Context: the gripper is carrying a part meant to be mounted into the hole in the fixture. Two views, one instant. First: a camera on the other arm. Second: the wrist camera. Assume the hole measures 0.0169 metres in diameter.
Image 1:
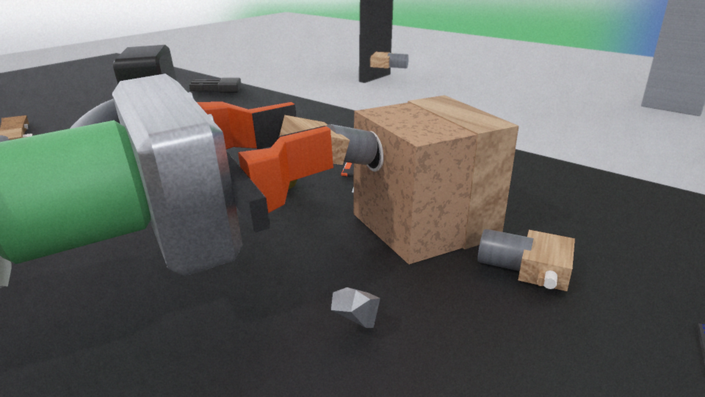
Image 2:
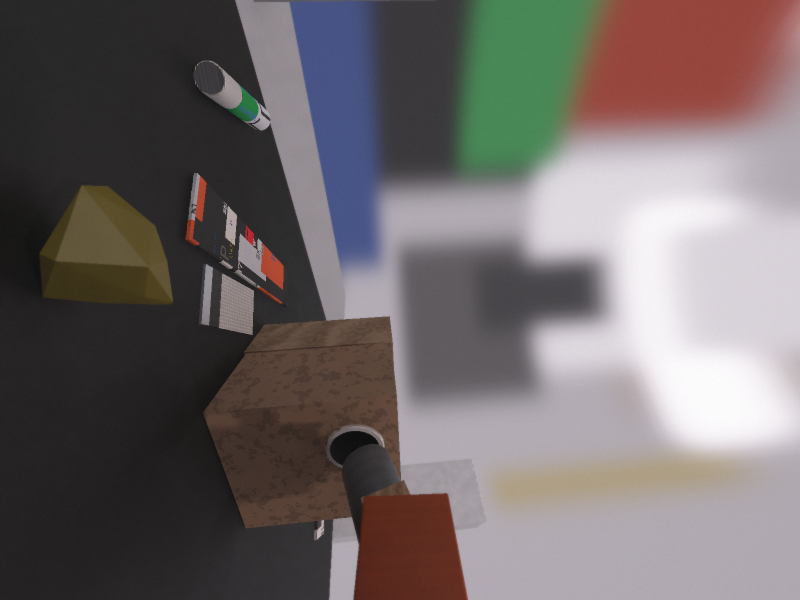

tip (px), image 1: [368, 148]
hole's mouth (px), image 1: [371, 151]
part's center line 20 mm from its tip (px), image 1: [332, 142]
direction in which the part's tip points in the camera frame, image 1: [0.85, 0.08, 0.53]
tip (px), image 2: [365, 463]
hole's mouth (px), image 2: [354, 449]
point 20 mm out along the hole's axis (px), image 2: [350, 511]
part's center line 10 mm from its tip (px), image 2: [374, 490]
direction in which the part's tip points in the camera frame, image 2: [-0.38, -0.33, 0.87]
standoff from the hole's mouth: 3 mm
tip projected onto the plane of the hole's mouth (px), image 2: [365, 454]
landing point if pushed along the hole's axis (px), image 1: [374, 147]
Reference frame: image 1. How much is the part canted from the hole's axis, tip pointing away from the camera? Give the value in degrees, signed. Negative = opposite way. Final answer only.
7
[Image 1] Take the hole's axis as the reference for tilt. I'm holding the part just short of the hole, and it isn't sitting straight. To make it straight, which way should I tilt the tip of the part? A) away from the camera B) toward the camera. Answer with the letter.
B
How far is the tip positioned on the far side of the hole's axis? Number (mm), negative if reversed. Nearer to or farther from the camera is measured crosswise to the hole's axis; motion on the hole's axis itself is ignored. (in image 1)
-4
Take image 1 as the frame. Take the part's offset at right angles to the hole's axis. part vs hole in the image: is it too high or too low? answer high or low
high
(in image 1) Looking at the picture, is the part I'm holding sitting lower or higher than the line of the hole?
higher
